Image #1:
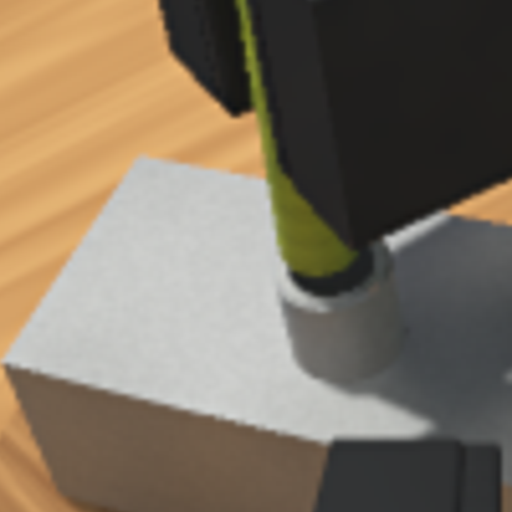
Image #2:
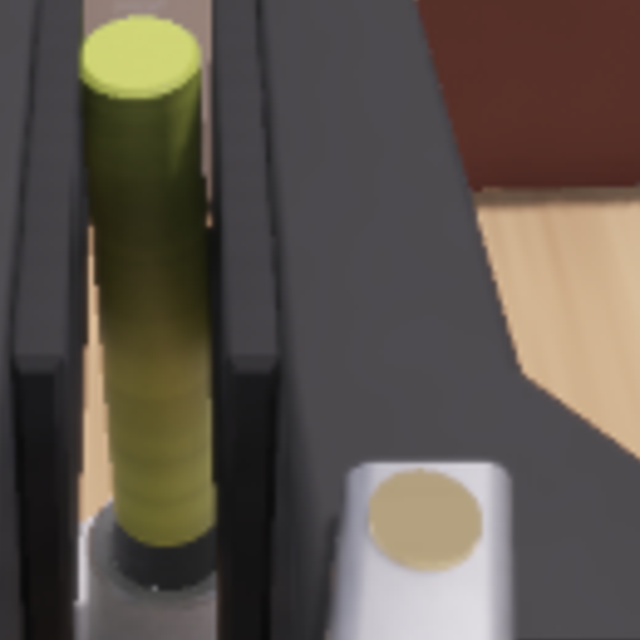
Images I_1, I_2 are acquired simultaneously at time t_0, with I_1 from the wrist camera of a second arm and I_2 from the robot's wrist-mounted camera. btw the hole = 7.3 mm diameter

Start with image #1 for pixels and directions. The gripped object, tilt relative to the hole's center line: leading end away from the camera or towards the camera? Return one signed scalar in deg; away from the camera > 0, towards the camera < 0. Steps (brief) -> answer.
If it were straight, the gripped object would be seen about 45° from end-on
It's seen about 44° from end-on
Its rear end leans 45 - 44 = 1° towards the camera, so its leading end points away from the camera
Answer: +1
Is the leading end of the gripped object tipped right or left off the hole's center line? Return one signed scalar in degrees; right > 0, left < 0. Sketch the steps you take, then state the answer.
Leading end at (319, 248)
10 mm back along its center line: (307, 162)
If it were straight, that would be at (300, 161)
The difference has a component of 6.7 px right
At about 12.54 px/mm, that's 6.7 / 12.54 = 0.5 mm
Its rear end leans asin(0.5 / 10) = 3° that way, so its leading end points left
Answer: -3
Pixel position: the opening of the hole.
(331, 263)
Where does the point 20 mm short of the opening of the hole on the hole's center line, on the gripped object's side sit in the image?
(292, 83)
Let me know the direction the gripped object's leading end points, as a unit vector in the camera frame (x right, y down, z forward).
[0.02, 0.72, 0.70]
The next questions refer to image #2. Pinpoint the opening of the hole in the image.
(167, 539)
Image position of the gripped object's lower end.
(167, 504)
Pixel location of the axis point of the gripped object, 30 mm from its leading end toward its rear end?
(143, 139)
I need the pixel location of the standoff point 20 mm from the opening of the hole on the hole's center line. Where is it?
(167, 298)
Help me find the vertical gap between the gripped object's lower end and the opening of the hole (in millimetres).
2.2 mm
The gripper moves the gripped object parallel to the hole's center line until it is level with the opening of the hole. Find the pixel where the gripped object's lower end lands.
(167, 529)
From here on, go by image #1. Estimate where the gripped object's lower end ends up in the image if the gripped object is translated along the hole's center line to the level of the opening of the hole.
(323, 267)
